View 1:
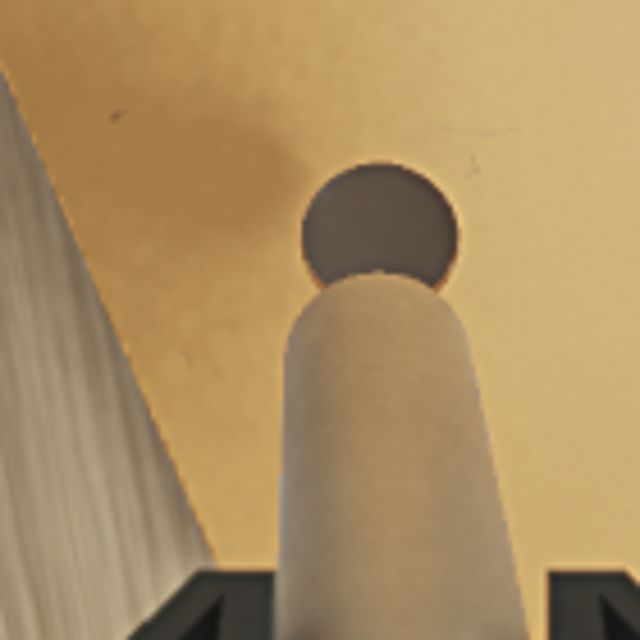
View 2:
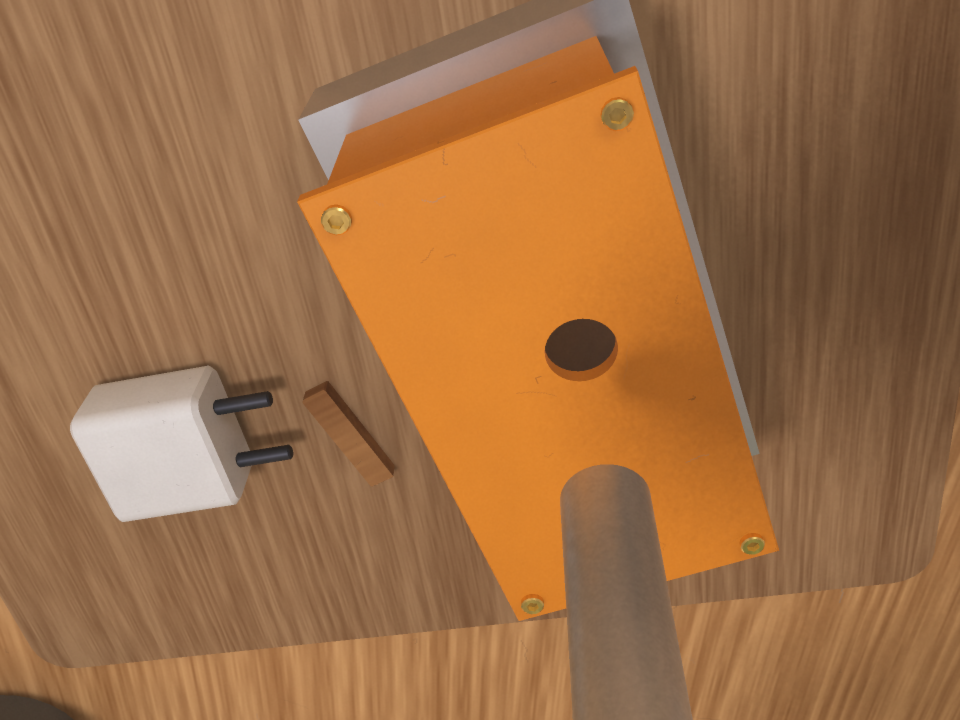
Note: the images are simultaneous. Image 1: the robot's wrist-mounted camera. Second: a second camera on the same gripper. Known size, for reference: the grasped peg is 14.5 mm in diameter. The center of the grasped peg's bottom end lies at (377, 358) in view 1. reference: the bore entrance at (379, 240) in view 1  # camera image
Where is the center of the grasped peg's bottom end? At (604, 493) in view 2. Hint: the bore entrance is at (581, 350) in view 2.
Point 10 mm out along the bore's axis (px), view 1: (378, 266)
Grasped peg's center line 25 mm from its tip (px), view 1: (385, 455)
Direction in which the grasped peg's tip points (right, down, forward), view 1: [-0.04, -0.26, 0.97]
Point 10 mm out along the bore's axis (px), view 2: (586, 377)
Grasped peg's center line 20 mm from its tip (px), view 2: (615, 584)
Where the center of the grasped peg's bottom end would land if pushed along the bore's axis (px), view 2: (579, 354)
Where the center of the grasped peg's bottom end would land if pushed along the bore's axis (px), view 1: (382, 232)
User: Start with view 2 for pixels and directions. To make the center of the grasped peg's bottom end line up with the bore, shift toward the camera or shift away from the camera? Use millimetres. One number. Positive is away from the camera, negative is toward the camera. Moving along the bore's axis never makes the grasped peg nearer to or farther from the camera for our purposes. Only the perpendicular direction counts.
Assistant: -1
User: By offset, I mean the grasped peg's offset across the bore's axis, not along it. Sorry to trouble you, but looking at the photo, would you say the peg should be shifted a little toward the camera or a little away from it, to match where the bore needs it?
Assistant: toward
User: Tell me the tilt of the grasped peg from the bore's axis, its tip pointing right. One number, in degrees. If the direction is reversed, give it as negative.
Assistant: 2
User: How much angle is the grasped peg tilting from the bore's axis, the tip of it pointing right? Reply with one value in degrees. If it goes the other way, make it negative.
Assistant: 2
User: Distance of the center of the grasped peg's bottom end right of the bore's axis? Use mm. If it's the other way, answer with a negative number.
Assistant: 0
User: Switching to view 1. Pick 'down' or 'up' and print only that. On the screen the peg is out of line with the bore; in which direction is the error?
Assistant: up
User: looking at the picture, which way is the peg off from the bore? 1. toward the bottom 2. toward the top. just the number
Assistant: 2
